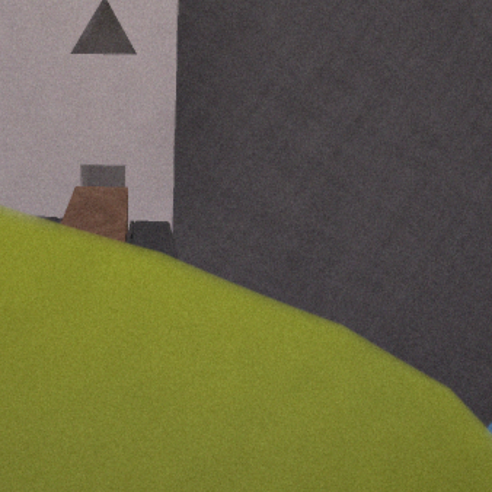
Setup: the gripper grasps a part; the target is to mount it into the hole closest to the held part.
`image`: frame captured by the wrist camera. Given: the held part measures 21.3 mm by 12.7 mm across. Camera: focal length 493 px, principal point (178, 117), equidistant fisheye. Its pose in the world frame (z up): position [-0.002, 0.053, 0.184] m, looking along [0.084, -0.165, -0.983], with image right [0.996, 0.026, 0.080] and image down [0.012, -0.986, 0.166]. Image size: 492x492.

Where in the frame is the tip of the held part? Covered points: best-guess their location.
(102, 226)
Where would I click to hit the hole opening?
(103, 200)
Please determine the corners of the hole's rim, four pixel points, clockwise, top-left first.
(81, 165), (125, 166), (125, 234), (83, 233)
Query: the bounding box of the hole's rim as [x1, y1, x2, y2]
[81, 165, 125, 234]
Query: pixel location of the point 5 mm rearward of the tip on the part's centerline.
(101, 234)
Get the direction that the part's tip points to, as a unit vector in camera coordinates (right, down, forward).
[-0.08, -0.17, 0.98]
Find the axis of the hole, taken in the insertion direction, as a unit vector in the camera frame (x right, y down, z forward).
[-0.08, -0.17, 0.98]
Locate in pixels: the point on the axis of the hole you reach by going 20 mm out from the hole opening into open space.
(98, 225)
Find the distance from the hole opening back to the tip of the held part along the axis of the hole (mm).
27.2 mm
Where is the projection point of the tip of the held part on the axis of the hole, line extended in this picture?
(96, 236)
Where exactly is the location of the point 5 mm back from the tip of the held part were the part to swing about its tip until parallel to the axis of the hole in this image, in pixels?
(101, 234)
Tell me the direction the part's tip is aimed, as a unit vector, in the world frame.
[0.00, 0.00, -1.00]
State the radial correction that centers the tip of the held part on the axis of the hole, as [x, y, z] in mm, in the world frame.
[-1.5, -2.8, 0.0]
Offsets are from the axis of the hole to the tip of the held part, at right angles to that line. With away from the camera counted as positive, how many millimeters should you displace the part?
3.0 mm
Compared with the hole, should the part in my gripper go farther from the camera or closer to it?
It should go farther from the camera.
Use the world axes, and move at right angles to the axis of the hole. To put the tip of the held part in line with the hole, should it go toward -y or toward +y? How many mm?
-y, 2.8 mm
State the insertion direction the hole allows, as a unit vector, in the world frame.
[0.00, 0.00, -1.00]
